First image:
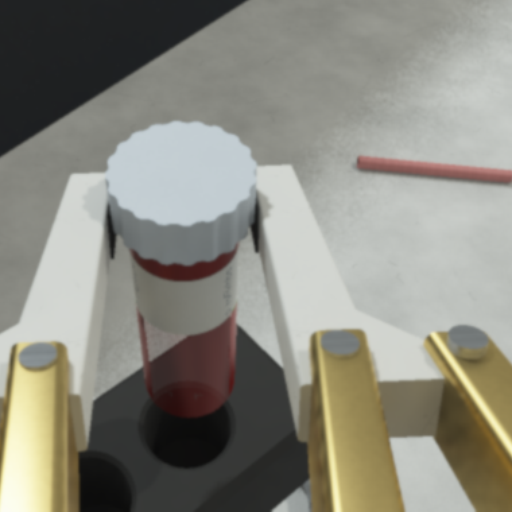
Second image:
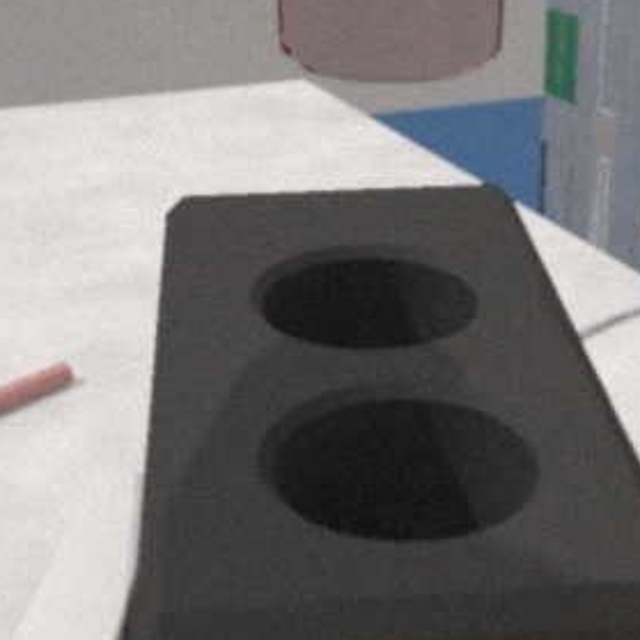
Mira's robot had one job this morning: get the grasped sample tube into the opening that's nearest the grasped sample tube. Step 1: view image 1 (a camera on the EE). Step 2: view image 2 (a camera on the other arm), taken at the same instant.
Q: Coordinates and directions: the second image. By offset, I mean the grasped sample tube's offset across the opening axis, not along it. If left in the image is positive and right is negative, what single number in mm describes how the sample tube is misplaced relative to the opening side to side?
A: -2.1 mm
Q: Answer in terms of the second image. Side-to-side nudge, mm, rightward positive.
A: -2.1 mm
